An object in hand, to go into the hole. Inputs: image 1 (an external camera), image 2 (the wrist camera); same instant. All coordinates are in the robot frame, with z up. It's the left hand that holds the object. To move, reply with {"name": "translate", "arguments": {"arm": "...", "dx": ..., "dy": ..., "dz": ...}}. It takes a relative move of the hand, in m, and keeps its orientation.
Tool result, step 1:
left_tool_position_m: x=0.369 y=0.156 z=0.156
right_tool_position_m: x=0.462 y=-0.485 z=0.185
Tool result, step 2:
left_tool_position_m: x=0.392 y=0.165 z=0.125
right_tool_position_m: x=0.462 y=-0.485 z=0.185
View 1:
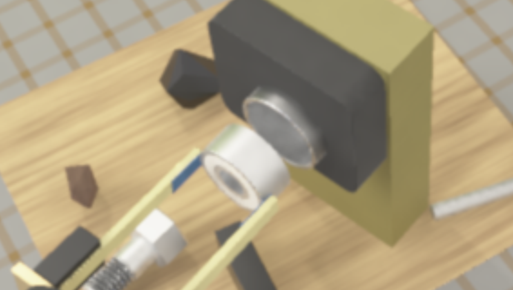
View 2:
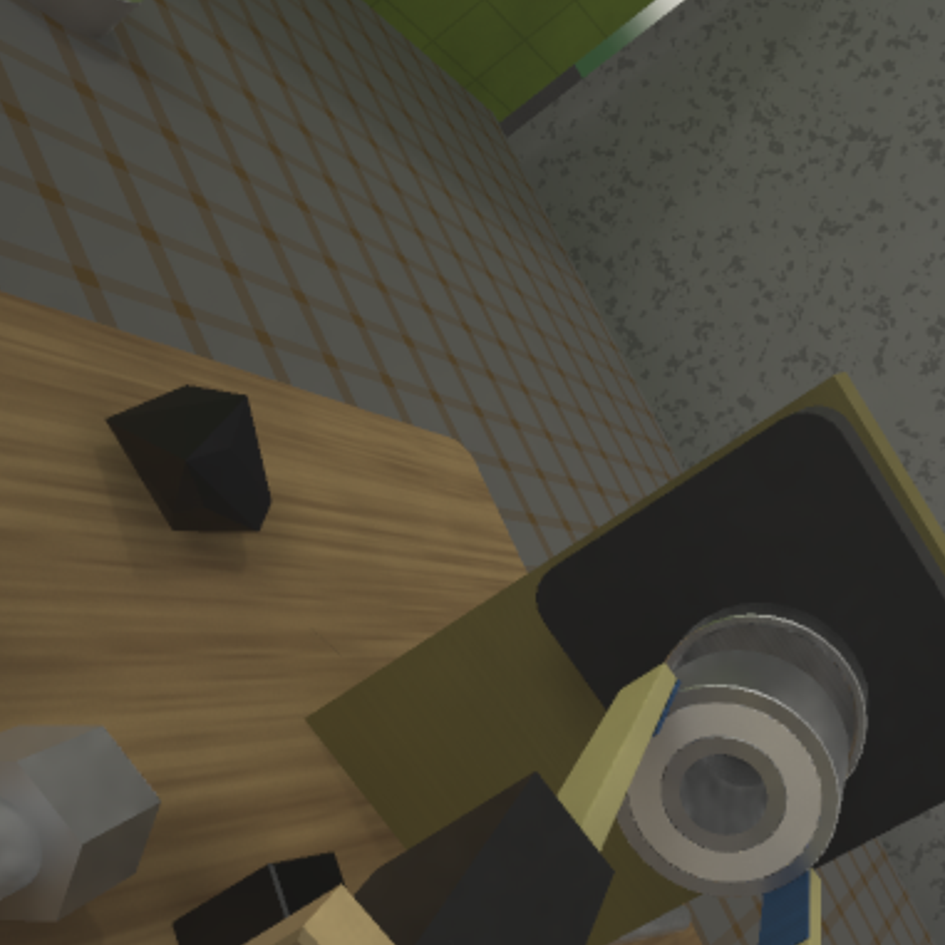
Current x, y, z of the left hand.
x=0.392 y=0.165 z=0.125

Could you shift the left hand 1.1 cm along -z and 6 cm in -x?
{"name": "translate", "arguments": {"arm": "left", "dx": -0.060, "dy": 0.000, "dz": -0.011}}
